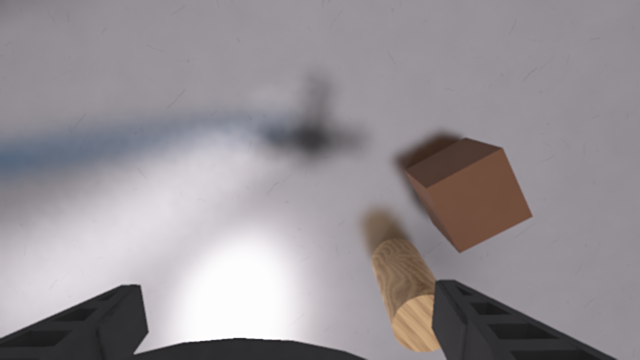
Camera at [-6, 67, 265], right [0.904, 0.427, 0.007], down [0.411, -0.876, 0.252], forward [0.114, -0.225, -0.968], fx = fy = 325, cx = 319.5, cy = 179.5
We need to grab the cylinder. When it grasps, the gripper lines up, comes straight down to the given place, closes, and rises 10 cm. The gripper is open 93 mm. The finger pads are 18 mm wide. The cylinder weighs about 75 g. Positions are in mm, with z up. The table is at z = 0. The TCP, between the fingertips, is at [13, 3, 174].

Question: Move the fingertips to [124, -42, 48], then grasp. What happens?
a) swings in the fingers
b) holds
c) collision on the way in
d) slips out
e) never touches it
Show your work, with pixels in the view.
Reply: Open fingertips: [350, 303] and [471, 301]
Their height above the table: 48 mm
Way in: clear.
The fingers overlap it by 36 mm from their tips.
Width at the pads: 42 mm
Once gripped, the pads press on it head-on.
Weight: about 75 g
Center of mass: [408, 287], 10 mm horizontally from the middle of where it's gripped
The pads can hold that.
Answer: b

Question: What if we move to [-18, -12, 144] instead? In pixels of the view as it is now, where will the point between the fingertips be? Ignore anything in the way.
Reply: [208, 263]

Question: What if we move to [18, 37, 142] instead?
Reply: [340, 192]

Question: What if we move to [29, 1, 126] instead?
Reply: [326, 259]

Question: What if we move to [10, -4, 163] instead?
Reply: [276, 298]
